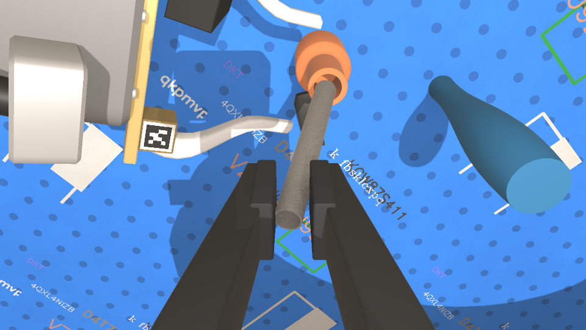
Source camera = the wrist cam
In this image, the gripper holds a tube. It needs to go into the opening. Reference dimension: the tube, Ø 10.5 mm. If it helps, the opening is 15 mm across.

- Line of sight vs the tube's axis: 31°
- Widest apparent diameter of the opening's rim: 28 px
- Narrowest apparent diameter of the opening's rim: 27 px
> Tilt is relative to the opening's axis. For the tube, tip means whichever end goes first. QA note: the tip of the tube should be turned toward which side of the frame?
Left
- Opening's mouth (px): [327, 87]
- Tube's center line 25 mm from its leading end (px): [317, 116]
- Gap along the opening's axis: 12 mm
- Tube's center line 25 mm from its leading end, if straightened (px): [329, 106]
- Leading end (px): [325, 89]
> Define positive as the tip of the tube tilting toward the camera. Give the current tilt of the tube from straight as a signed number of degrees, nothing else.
9
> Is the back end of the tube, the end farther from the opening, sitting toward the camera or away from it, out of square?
Away from it
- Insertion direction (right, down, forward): [-0.01, -0.46, 0.89]
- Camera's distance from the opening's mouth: 24.4 cm
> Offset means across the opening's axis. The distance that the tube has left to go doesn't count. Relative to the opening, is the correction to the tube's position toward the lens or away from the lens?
Away from the lens
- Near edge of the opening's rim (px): [324, 74]
